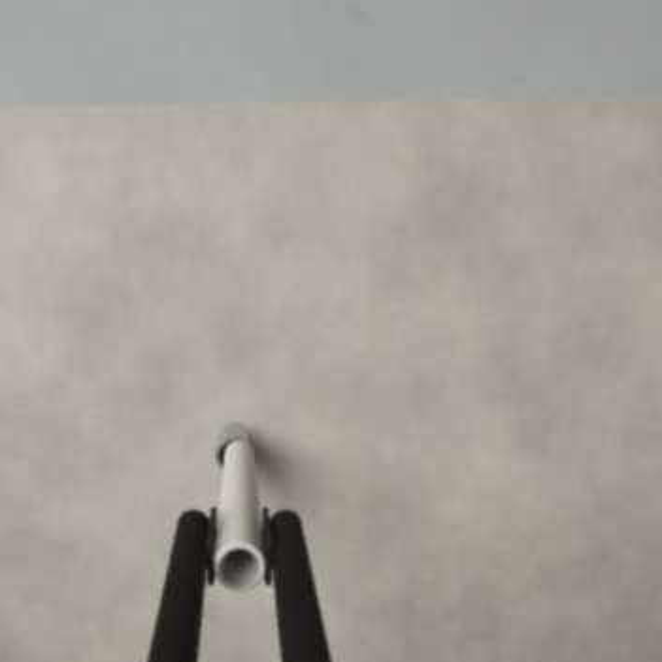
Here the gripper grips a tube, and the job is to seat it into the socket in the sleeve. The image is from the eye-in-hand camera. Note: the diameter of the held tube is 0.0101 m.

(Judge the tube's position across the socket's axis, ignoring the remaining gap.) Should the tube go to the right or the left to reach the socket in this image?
The left
